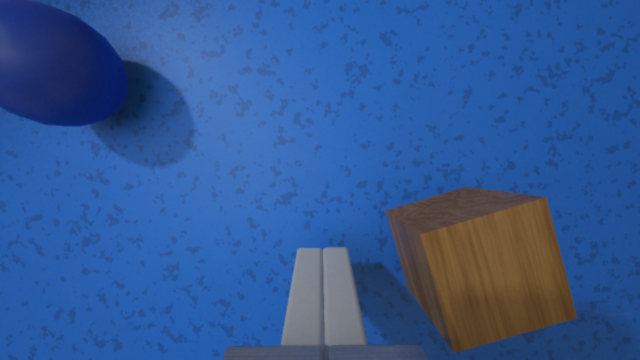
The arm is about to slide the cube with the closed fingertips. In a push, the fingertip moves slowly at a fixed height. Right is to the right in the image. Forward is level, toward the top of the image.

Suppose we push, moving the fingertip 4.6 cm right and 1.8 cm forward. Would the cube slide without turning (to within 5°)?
No

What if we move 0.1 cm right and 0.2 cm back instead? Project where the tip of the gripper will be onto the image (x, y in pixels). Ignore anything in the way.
(326, 266)

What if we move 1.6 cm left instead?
(283, 262)

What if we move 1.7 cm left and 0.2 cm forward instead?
(281, 257)

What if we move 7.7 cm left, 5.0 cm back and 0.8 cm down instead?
(157, 359)

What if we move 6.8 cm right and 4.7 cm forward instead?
(491, 150)
